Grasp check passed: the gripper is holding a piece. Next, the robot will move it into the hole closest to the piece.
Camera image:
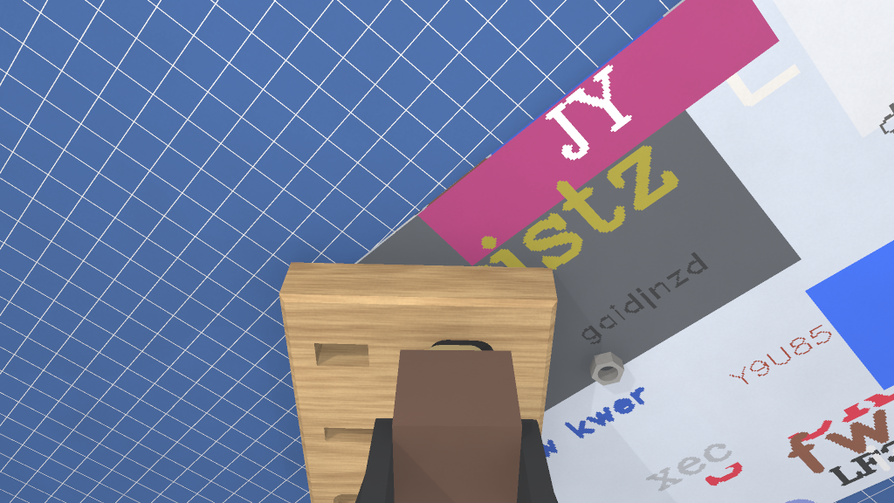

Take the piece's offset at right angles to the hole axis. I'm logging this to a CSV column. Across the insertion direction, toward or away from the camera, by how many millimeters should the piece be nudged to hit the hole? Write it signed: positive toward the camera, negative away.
-1.9
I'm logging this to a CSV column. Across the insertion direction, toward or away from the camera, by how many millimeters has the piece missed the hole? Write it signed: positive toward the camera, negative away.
1.9
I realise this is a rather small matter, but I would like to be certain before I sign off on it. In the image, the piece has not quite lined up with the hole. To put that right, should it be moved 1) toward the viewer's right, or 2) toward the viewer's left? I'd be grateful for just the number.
1
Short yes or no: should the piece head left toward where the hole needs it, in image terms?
No
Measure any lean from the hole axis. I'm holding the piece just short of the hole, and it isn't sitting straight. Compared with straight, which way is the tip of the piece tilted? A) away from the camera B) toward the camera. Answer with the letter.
A
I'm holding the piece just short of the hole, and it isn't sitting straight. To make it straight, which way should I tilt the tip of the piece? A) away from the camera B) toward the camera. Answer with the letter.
B
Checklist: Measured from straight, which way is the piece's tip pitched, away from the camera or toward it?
The tip is pitched 8° away from the camera.
